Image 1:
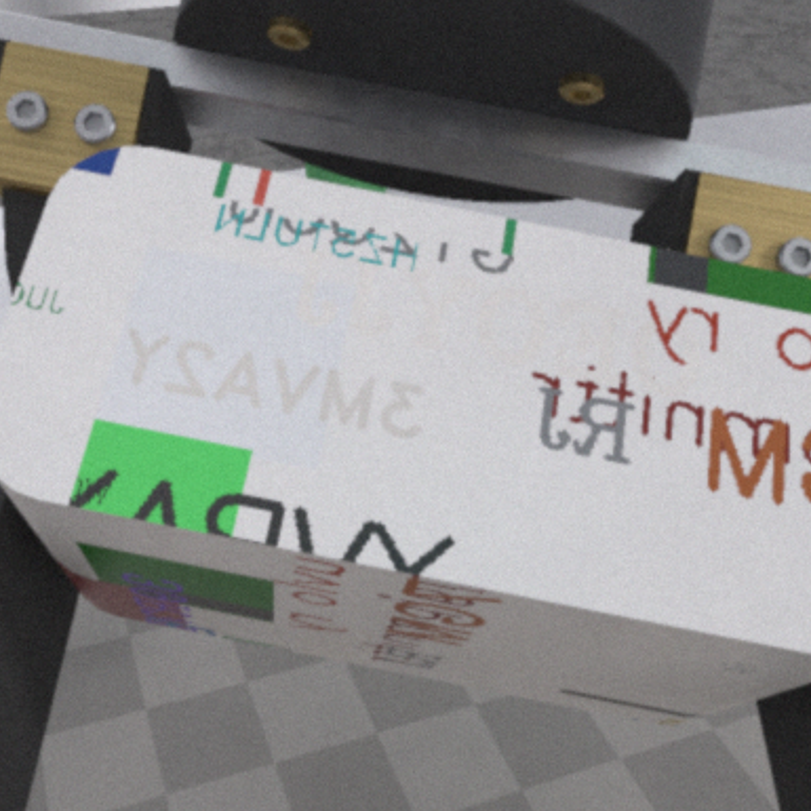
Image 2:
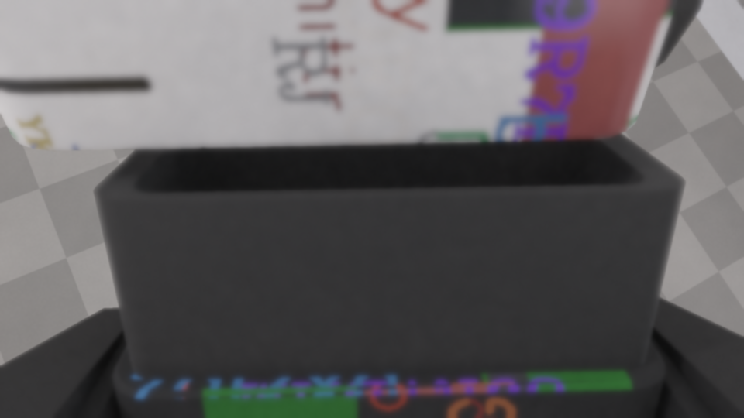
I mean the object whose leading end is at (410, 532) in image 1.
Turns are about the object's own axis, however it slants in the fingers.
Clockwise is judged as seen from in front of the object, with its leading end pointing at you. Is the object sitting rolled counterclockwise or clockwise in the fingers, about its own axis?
counterclockwise
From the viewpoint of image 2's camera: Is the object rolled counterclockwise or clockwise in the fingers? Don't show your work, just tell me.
clockwise
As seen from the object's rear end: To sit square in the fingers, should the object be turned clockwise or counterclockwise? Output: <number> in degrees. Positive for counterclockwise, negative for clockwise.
7
